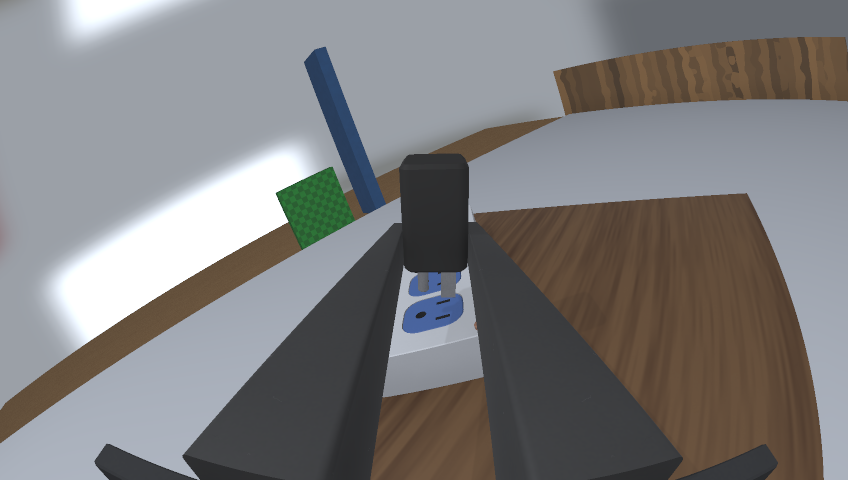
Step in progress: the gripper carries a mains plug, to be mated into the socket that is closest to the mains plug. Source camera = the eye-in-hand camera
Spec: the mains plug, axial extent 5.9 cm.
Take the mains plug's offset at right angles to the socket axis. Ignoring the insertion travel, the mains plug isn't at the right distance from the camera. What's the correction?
Move it farther from the camera.

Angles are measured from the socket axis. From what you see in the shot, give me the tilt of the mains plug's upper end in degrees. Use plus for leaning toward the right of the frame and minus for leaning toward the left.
17°

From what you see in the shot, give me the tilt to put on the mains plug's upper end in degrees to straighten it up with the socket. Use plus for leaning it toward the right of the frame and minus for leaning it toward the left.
-17°

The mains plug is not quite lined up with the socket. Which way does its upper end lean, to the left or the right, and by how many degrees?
To the right, 17°

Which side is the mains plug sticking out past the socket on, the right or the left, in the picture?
right

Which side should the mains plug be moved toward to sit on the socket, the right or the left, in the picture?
left

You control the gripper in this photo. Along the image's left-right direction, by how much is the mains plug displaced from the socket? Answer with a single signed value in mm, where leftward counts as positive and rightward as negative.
-5.5 mm

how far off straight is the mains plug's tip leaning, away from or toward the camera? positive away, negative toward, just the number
+4°
